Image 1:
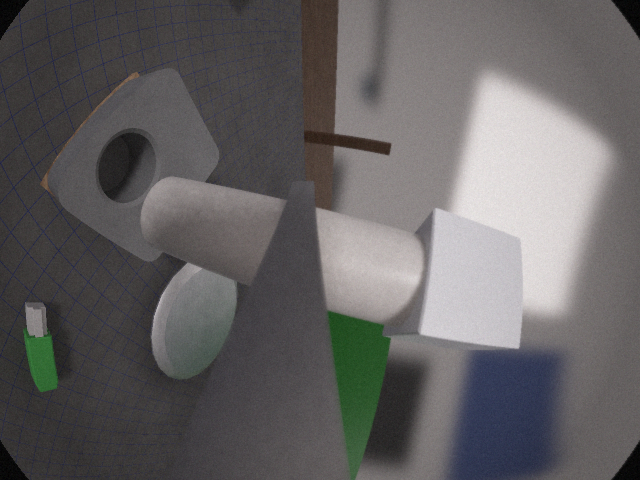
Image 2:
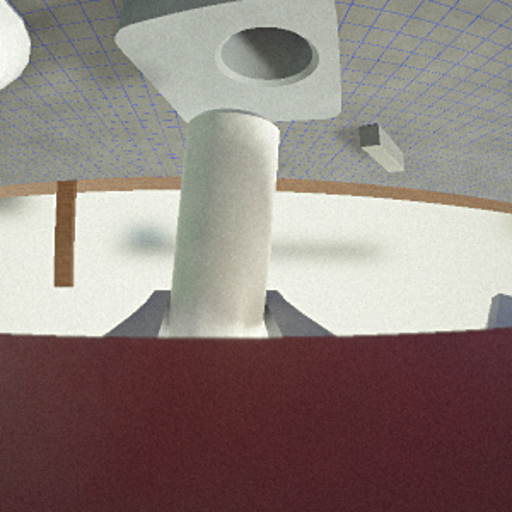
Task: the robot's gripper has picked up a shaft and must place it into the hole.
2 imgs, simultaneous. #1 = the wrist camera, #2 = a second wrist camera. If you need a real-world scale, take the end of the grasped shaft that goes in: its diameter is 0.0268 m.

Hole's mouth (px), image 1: [130, 168]
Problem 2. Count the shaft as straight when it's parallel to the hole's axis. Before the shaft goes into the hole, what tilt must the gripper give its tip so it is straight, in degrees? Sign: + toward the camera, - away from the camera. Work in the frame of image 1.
-6°
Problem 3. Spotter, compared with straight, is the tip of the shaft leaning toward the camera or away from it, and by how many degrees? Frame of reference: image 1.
Toward the camera, 6°
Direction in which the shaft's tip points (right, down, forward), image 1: [-0.96, -0.26, 0.11]
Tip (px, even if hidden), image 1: [164, 212]
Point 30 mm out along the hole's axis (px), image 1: [166, 177]
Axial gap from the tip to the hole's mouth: 29.8 mm
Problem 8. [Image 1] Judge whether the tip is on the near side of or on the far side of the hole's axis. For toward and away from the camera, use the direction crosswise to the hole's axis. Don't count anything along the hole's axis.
Far side
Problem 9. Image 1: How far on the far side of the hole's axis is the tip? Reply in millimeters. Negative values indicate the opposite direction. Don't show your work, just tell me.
+4.8
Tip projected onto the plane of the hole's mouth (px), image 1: [129, 197]
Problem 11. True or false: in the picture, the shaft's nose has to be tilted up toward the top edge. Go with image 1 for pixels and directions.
True
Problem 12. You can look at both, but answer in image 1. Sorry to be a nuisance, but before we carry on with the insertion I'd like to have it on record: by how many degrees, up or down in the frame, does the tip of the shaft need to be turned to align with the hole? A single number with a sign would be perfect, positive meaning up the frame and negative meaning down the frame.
+3°
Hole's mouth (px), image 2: [267, 60]
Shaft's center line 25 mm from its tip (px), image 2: [226, 205]
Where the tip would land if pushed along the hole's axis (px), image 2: [235, 46]
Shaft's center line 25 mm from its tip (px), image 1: [217, 228]
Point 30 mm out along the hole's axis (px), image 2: [268, 135]
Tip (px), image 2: [233, 123]
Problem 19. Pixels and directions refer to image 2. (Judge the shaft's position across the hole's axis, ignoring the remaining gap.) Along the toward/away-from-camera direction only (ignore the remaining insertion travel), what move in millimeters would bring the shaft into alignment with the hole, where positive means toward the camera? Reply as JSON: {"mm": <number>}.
{"mm": -7.4}
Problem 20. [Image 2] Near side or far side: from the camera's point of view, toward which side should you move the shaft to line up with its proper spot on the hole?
Far side
